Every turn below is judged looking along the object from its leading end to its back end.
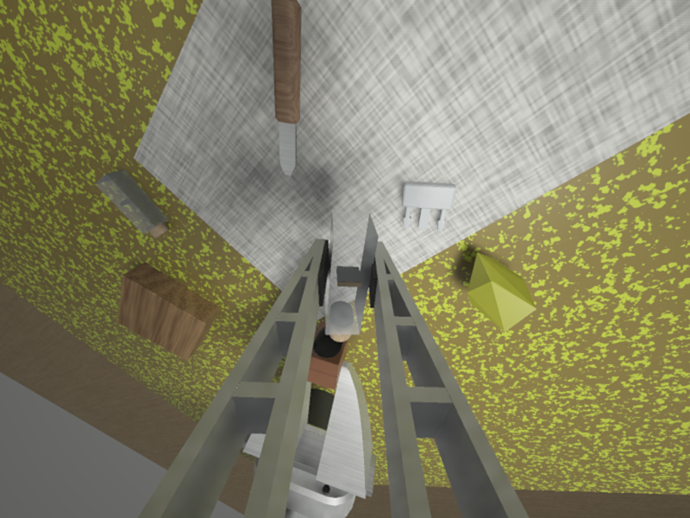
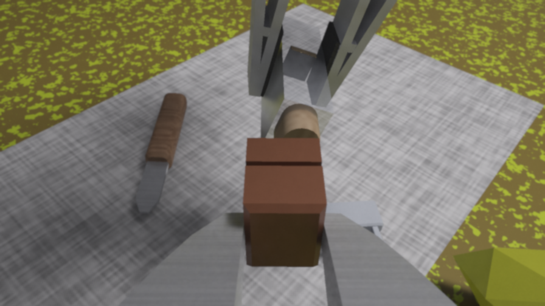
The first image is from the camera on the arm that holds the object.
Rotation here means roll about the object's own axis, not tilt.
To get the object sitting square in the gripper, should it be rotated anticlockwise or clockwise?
anticlockwise
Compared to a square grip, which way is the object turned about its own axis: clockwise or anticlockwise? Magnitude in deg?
clockwise, 6 degrees
